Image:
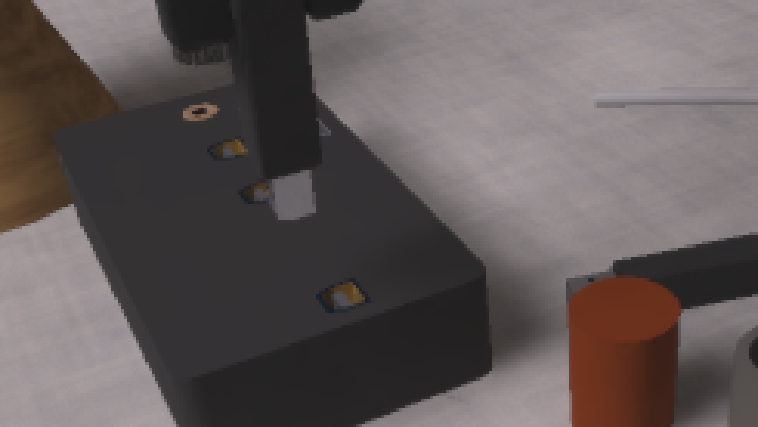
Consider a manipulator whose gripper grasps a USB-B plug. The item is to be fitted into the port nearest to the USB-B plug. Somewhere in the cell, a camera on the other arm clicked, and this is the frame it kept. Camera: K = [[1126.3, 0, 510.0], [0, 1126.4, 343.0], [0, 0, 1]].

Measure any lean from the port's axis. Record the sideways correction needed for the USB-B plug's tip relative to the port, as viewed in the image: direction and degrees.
Right, 2°

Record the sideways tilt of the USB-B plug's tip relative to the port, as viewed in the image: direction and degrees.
Left, 2°

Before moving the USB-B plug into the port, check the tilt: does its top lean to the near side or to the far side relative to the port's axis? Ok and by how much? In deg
11 degrees to the near side

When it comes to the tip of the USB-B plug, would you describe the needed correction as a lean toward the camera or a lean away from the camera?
Toward

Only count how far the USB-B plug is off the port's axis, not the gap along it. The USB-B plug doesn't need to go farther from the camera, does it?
No, it doesn't.

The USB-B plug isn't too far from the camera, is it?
Yes, it is.

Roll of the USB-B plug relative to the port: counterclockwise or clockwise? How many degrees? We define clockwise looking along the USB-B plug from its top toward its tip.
Unclear from this view: probably between 12 degrees clockwise and 22 degrees counterclockwise. A closer look or another angle would help.

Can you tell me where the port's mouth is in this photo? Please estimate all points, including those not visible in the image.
x=341, y=296

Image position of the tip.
x=291, y=206

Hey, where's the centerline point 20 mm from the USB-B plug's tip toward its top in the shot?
x=279, y=125

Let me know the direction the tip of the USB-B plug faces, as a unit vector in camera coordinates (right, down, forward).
[-0.04, 0.67, 0.74]

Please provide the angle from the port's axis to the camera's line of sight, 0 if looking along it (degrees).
56

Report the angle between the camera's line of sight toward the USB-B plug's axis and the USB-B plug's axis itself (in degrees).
49

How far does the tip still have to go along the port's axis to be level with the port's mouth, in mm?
22 mm

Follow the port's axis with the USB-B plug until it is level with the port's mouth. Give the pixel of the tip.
x=308, y=296
